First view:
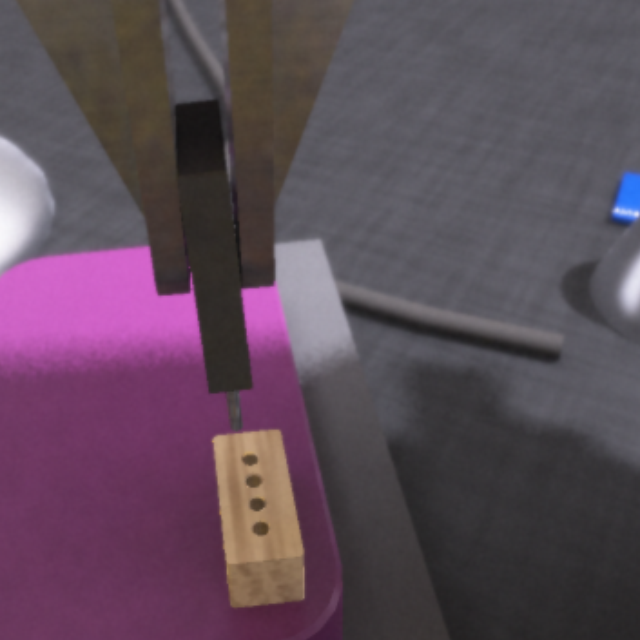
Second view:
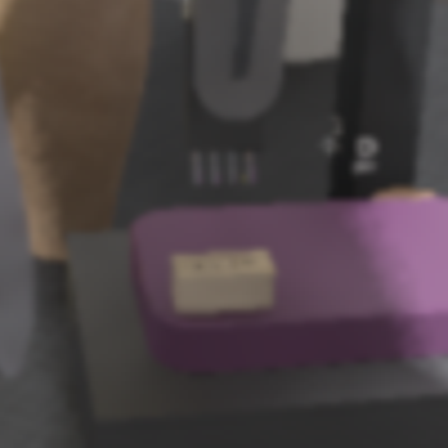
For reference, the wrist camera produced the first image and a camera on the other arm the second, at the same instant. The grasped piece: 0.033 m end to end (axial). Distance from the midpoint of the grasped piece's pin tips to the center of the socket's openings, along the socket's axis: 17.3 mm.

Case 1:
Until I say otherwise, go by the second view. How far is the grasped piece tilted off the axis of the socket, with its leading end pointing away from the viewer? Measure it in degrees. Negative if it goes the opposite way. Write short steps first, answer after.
Leading end at (222, 181)
10 mm back along its center line: (223, 133)
If it were straight, that would be at (223, 134)
The difference has a component of 0.8 px away from the viewer
At about 2.04 px/mm, that's 0.8 / 2.04 = 0.4 mm
Its top leans asin(0.4 / 10) = 2° that way, so its leading end points toward the viewer
Final answer: -2
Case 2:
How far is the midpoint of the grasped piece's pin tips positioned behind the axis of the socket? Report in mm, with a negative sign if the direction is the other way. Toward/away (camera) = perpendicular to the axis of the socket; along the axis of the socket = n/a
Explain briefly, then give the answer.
The second view: leading end at (222, 181), socket at (223, 264)
The first view: leading end at (233, 391), socket at (255, 491)
Let g be the gap along the axis, d the offset away from the second view's camera, and s the offset to the right in the second view
s ≈ -0.8 mm
In the second view it looks 16.0 mm out along the axis: 0.88 g + 0.48 d = 16.0
In the first view it looks -1.8 mm across the axis (right is positive): -0.99 d + 0.12 s = -1.8
Solving: g = 17.2 mm, d = 1.7 mm
Final answer: 1.7
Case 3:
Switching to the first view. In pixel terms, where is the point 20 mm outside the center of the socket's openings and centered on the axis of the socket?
(247, 368)
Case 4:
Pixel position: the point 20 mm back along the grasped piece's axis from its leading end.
(213, 246)
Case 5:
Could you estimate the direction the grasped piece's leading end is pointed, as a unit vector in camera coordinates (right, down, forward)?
[0.11, 0.86, 0.50]
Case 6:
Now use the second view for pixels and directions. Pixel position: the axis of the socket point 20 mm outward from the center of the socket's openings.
(226, 173)
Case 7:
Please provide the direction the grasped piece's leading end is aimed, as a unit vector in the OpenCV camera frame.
[-0.07, 0.93, 0.37]
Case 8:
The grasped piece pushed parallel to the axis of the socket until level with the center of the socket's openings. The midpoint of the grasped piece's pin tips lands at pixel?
(219, 260)
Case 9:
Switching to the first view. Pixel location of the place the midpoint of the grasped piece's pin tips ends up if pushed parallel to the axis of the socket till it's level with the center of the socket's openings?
(241, 496)
